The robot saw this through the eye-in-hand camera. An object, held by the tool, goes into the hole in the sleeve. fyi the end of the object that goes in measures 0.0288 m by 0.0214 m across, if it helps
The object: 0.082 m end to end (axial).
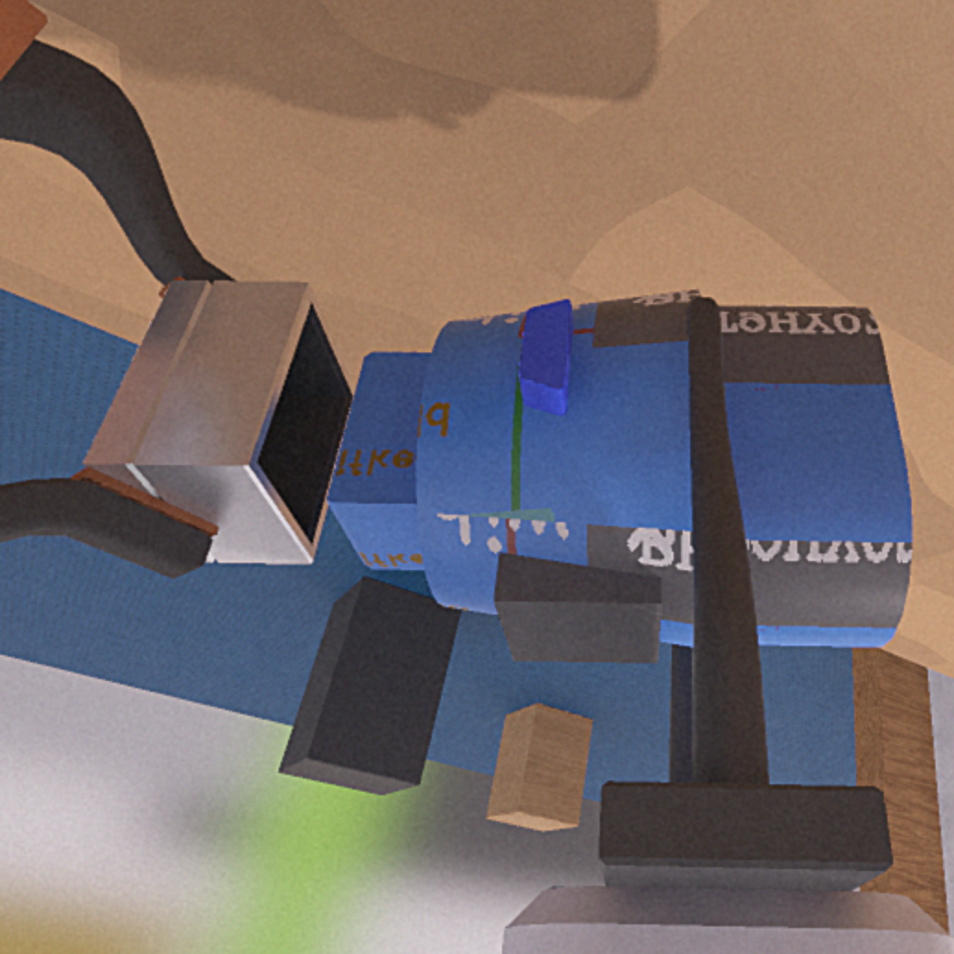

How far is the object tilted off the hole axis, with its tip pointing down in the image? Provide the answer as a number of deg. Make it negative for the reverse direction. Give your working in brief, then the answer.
Tip at [364, 460]
50 mm back along its center line: [668, 465]
If it were straight, that would be at [668, 465]
The difference has a component of 0.0 px down in the image
At about 6.11 px/mm, that's 0.0 / 6.11 = 0.0 mm
Its back end leans asin(0.0 / 50) = 0° that way
=> 0
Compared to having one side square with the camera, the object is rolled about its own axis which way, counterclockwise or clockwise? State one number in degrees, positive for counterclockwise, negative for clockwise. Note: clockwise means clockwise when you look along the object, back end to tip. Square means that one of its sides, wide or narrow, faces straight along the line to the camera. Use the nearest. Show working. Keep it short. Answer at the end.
Across its tip, its midline runs from [346, 534] to [379, 395]
Square to the camera, that would run from [362, 544] to [365, 377]
So it's rolled about 33° clockwise
=> -33
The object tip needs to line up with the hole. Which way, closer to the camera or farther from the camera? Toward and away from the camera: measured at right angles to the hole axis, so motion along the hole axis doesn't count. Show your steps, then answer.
Tip at [364, 460], hole at [311, 424]
Gap along the axis ≈ 9.3 mm
Pushed straight in, it lands at [308, 459]
Its miss has a component of 3.4 px closer to the camera
Scale that way ≈ 2.44 px/mm
Offset = 3.4 / 2.44 = 1.4 mm
=> Farther
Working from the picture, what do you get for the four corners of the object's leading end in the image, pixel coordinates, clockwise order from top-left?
[364, 356], [394, 429], [363, 563], [325, 500]
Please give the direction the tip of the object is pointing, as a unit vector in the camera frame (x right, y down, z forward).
[-1.00, -0.02, 0.01]
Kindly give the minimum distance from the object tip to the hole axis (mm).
6.0 mm
